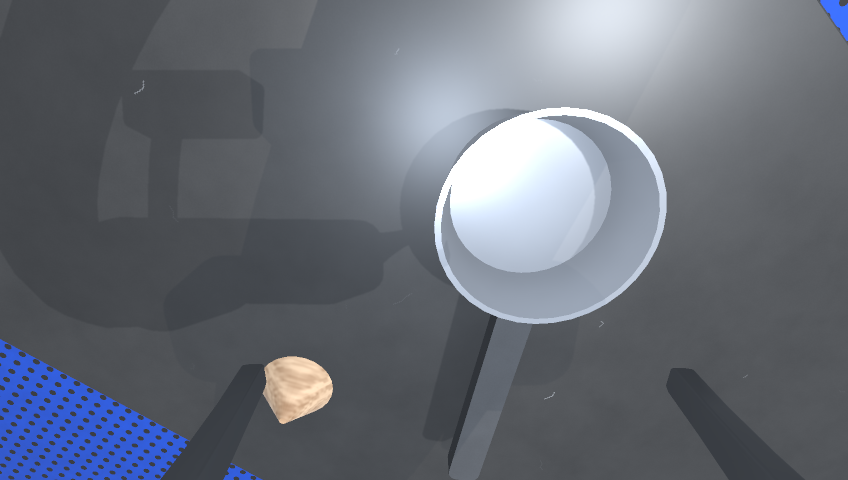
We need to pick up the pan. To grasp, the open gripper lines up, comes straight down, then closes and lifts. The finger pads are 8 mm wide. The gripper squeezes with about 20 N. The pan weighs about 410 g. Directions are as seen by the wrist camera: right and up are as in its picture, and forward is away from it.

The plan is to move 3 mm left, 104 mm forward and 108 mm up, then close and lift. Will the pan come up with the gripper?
No.
